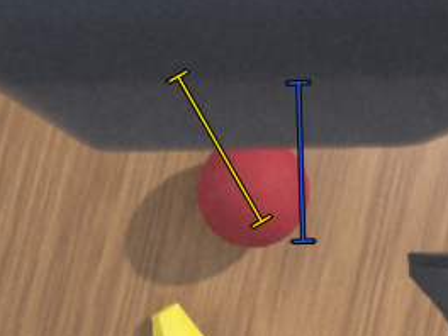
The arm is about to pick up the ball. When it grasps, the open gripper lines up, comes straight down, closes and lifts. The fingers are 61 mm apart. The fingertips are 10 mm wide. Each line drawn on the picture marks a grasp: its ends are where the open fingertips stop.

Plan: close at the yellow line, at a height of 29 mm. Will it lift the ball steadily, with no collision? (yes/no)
no
